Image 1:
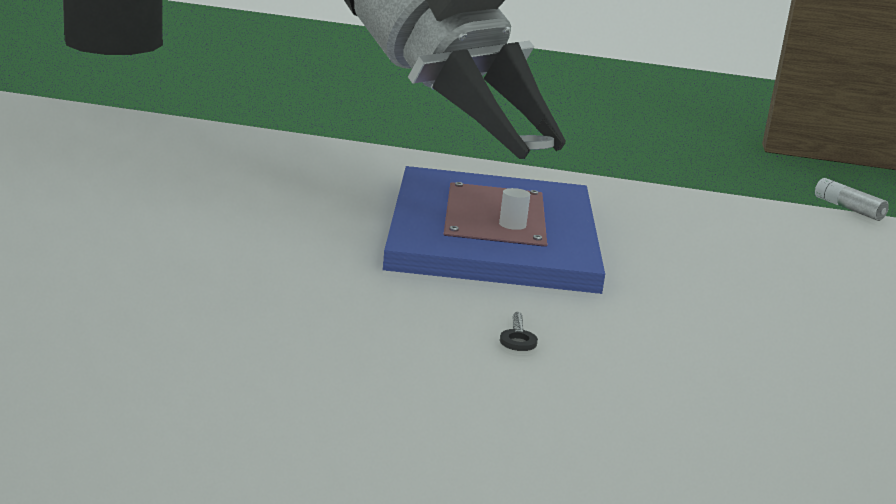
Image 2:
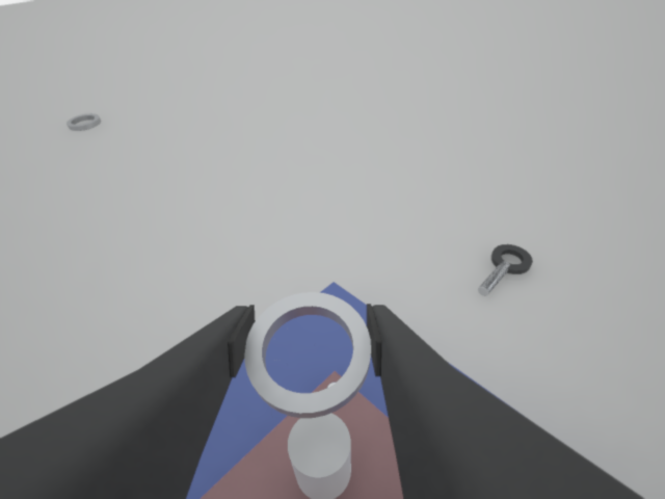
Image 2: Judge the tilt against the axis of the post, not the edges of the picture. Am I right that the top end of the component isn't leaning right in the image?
Yes
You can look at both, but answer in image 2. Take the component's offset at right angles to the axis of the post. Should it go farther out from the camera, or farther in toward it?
Farther in toward the camera, 6.2 mm.
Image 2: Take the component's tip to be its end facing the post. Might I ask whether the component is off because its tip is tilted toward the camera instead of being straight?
No
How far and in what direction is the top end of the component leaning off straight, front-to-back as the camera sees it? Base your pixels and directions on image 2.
9° toward the camera
